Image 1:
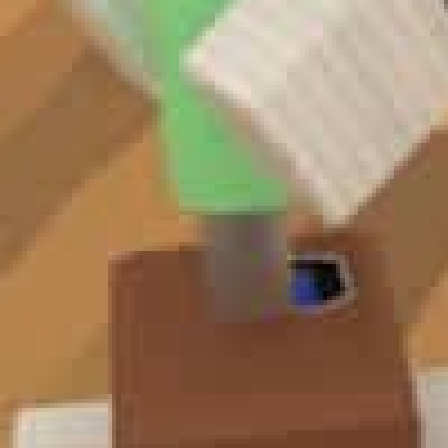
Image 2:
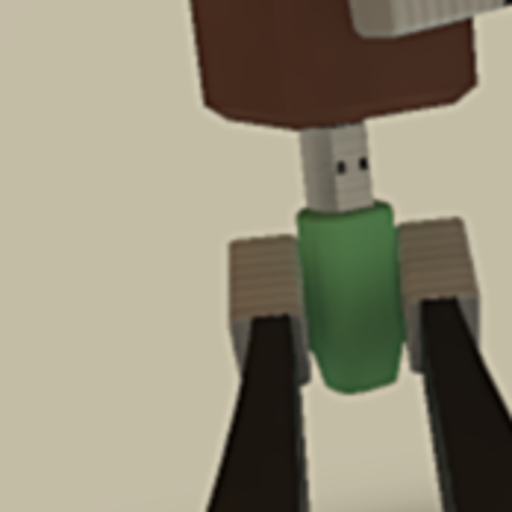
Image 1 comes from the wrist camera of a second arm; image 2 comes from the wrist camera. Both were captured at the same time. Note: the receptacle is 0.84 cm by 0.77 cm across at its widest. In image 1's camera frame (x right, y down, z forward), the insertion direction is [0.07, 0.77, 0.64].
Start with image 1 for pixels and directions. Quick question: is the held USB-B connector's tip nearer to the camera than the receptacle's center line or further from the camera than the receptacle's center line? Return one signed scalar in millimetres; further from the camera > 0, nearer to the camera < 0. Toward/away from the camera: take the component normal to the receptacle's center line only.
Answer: -3.3

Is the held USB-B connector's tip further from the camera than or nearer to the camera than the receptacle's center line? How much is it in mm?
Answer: 3.3 mm nearer

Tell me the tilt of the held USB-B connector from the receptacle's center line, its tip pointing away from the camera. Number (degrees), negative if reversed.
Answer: 0
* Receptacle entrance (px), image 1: (301, 283)
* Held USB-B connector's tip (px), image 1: (250, 297)
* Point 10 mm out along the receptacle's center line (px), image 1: (295, 185)
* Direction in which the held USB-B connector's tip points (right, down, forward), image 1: [0.07, 0.77, 0.64]
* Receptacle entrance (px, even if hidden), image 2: (331, 119)
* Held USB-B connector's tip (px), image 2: (335, 122)
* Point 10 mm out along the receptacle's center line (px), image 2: (338, 193)
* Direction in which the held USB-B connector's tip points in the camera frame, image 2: [-0.09, -0.95, -0.29]
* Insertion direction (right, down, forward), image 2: [-0.09, -0.95, -0.29]
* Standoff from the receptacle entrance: 1.2 mm
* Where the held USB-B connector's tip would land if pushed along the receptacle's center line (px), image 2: (334, 113)
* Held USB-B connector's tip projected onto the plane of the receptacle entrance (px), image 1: (251, 308)
